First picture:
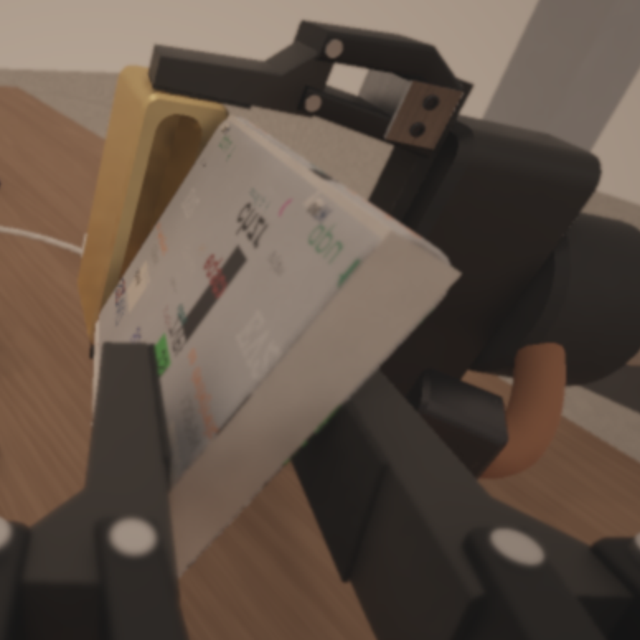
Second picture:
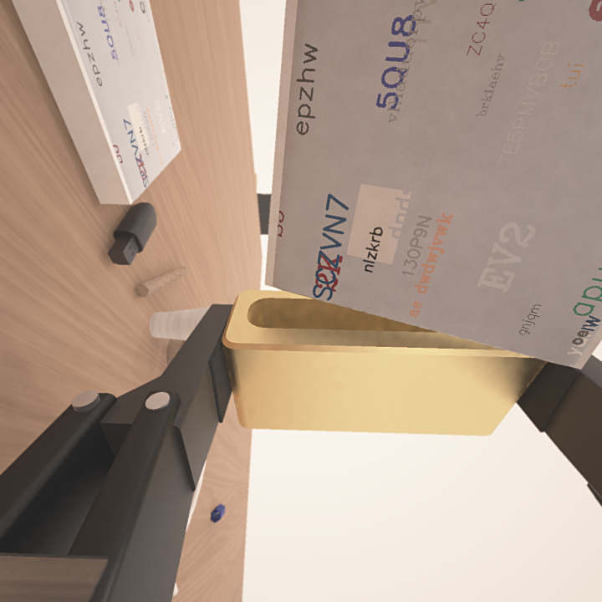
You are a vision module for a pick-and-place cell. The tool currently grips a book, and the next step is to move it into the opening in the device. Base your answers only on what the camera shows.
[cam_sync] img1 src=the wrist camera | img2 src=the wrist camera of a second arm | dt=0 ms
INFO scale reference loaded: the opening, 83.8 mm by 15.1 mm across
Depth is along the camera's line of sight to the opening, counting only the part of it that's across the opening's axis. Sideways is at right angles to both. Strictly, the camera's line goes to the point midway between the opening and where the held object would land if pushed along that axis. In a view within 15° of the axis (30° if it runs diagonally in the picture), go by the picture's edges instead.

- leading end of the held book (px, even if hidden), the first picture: (173, 236)
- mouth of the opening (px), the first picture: (150, 239)
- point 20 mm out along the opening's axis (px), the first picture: (163, 268)
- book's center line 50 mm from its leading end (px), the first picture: (193, 299)
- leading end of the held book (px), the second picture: (404, 312)
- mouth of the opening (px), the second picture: (380, 314)
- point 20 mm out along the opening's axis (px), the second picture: (393, 258)
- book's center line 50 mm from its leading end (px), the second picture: (471, 106)
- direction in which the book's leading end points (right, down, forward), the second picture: [-0.12, 0.89, 0.44]
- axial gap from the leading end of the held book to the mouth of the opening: 5.6 mm
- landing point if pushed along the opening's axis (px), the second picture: (400, 327)
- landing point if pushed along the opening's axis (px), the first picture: (169, 228)
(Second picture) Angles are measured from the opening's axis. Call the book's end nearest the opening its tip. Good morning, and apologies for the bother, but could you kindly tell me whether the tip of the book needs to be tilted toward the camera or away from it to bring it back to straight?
Away
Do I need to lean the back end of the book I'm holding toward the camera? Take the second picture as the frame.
Yes.
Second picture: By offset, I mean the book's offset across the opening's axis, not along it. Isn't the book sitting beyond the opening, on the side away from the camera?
No
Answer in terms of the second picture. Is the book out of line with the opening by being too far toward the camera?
Yes
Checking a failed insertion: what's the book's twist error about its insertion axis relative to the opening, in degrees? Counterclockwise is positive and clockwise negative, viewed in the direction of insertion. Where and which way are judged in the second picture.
-19°
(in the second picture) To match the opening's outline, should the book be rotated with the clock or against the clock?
against
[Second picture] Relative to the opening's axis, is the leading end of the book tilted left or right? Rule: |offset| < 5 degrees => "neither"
neither
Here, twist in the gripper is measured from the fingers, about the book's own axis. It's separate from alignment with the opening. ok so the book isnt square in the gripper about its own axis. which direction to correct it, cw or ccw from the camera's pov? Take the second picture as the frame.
ccw
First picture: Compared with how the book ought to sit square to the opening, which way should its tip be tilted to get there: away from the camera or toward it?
Toward it
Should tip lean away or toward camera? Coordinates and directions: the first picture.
toward
